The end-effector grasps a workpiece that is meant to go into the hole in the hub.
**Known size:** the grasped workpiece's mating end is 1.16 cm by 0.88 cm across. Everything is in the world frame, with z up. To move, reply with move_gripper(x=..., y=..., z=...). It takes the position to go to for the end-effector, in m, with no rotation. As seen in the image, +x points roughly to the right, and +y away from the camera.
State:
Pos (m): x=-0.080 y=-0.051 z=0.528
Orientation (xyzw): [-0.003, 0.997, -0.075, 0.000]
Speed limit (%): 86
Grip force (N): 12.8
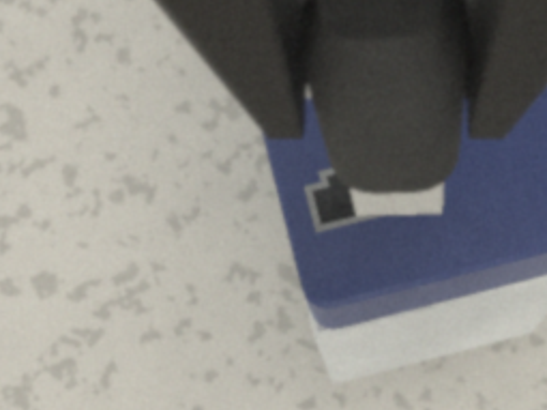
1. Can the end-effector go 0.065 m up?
move_gripper(x=-0.080, y=-0.051, z=0.593)
